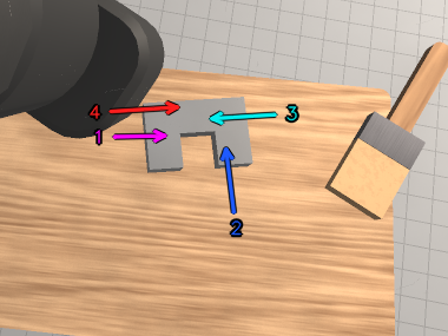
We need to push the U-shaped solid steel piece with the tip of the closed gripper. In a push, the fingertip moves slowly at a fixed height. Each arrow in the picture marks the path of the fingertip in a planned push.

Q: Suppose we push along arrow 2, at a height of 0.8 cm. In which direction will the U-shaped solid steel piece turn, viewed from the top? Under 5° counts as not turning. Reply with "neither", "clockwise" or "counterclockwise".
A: counterclockwise
